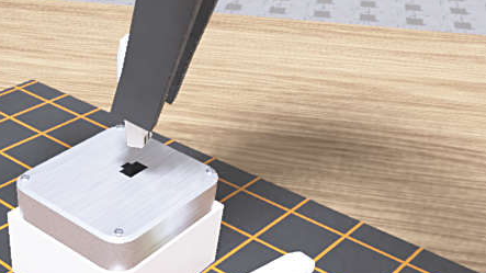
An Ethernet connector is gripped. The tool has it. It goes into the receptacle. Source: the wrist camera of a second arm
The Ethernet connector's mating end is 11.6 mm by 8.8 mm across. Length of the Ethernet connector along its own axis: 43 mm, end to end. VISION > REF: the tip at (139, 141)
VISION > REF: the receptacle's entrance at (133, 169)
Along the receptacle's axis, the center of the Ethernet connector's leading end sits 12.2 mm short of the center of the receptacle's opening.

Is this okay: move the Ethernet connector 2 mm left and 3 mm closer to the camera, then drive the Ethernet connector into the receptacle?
No. Swing the Ethernet connector's tail end 4° right and 4° closer to the camera, pivoting on its tip. Turn it 20° clockwise, as seen from its tail end. Then make that move, and slide it straight in.
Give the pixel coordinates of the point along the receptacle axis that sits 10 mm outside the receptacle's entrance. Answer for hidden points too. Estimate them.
(134, 149)
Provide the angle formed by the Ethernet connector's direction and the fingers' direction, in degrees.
20
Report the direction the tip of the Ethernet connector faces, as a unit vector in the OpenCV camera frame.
[0.00, 0.79, 0.62]
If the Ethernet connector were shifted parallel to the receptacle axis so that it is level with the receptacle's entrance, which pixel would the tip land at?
(138, 165)
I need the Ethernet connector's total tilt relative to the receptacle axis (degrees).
6
